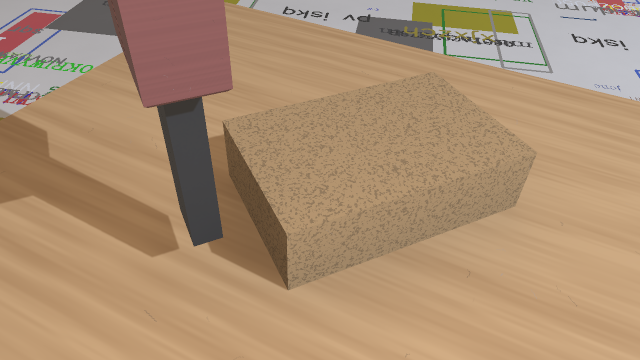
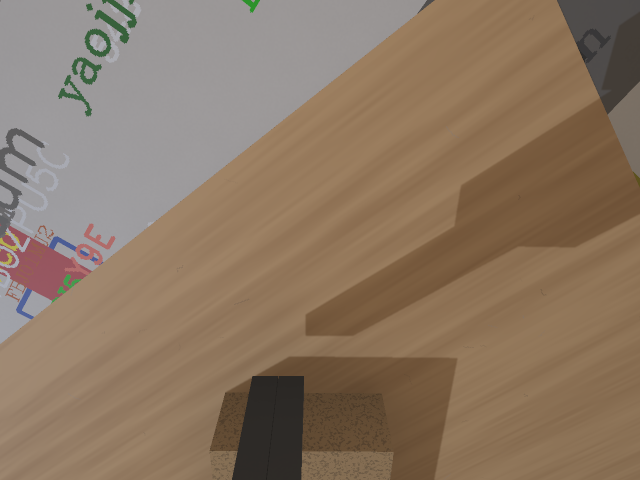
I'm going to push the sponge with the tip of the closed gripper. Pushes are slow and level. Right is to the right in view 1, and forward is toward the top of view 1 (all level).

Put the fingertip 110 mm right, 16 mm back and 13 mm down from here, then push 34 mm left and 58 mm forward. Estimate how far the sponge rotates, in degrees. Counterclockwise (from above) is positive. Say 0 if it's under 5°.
22
